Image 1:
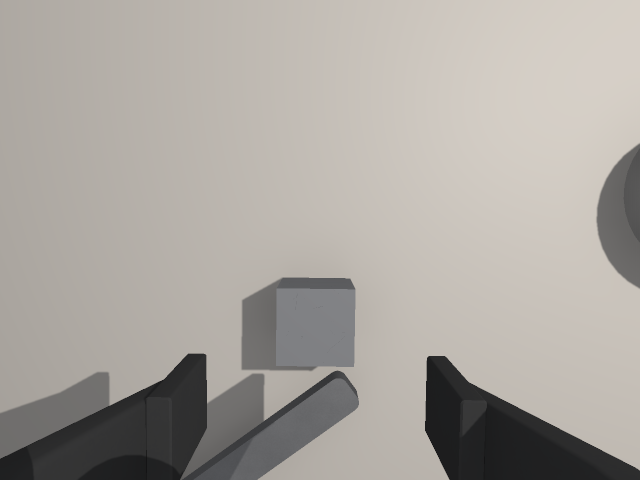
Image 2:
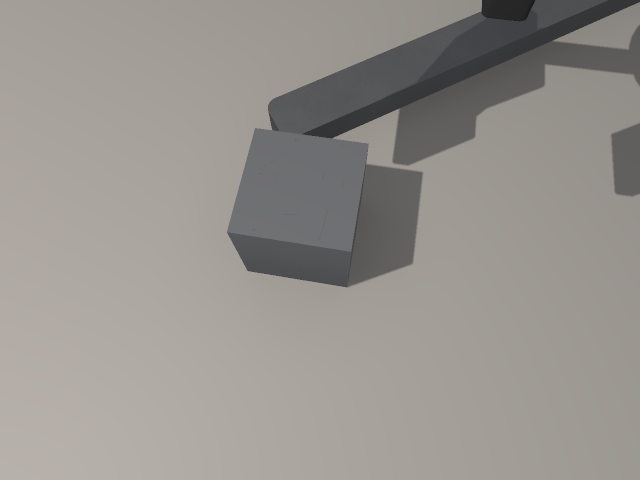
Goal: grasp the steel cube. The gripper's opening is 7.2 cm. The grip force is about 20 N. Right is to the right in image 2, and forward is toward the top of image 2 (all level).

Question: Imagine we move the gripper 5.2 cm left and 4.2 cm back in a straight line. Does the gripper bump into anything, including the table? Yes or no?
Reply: No
